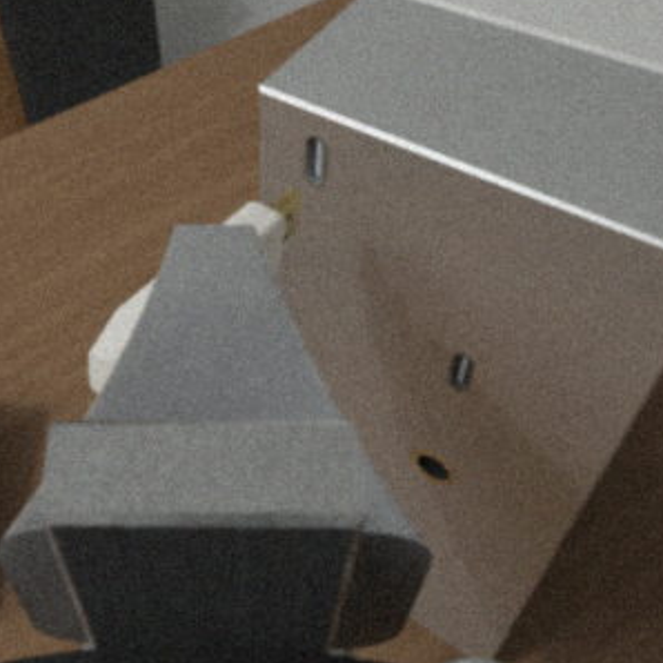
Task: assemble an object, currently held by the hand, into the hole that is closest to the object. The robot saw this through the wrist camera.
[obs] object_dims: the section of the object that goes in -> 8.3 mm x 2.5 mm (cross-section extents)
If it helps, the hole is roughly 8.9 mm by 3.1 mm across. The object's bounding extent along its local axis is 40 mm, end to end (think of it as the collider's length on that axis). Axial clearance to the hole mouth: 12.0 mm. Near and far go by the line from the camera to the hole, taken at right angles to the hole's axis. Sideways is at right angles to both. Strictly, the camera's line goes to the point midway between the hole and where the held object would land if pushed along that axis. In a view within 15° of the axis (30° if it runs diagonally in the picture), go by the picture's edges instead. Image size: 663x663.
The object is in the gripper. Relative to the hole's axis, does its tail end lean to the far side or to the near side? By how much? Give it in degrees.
8° to the near side
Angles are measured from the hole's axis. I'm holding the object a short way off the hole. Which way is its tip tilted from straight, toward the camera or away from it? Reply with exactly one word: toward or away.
away
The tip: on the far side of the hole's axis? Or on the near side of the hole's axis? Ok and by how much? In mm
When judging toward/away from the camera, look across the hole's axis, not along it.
3 mm to the near side
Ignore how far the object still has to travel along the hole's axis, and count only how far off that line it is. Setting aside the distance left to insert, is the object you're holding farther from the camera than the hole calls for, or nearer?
Nearer
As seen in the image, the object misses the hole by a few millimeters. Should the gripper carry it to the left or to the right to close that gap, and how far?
To the left, 3 mm
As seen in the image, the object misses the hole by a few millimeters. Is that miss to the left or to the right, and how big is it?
To the right, 3 mm
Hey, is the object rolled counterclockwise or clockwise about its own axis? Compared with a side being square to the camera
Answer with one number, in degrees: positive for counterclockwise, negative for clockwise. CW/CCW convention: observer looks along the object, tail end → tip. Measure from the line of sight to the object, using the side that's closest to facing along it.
31
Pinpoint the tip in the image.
[292, 212]
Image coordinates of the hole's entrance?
[315, 161]
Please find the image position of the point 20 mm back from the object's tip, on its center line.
[207, 286]
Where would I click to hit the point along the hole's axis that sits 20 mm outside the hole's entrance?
[237, 241]
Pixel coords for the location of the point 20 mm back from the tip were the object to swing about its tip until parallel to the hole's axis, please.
[206, 302]
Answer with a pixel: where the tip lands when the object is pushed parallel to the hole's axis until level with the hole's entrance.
[337, 164]
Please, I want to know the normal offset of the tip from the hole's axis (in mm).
4
